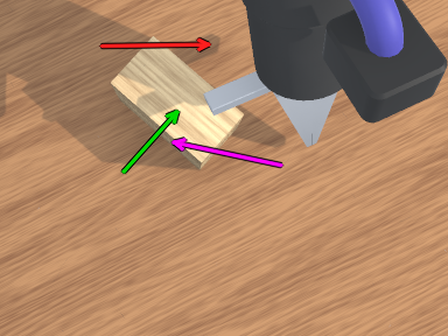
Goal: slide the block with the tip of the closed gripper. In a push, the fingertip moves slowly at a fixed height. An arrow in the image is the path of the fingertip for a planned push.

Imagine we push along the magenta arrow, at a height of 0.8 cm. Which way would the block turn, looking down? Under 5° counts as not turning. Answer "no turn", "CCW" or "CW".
CW

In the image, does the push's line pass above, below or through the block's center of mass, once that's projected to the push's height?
Below it

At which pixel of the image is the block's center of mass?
(177, 106)

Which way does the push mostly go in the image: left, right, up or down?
left

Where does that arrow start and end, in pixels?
From (281, 165) to (174, 142)
